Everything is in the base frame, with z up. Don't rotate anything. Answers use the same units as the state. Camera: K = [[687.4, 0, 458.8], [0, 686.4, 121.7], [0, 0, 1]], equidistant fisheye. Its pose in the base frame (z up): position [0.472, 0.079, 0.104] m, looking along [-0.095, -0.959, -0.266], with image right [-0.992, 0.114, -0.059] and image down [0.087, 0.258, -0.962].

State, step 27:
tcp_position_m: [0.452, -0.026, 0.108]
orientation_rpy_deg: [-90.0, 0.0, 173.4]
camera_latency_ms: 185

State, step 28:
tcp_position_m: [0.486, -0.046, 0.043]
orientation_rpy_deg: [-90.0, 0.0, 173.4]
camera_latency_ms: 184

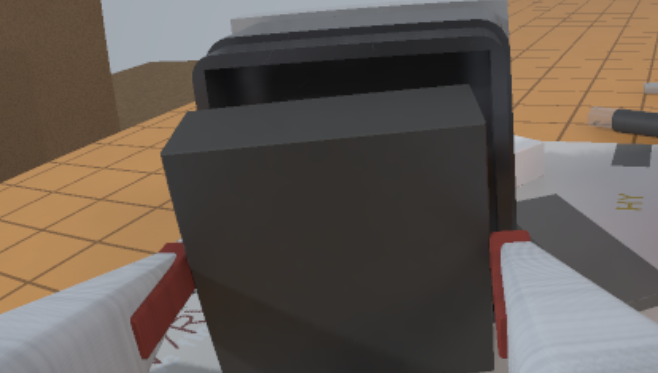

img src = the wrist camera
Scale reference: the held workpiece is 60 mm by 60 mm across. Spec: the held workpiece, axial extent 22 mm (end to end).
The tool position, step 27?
[0.452, -0.026, 0.108]
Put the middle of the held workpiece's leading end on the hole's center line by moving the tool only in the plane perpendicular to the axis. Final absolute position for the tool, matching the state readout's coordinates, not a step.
[0.484, -0.046, 0.045]
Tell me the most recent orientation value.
[-90.0, 0.0, 173.4]
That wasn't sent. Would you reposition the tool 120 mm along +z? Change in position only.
[0.000, 0.000, 0.120]
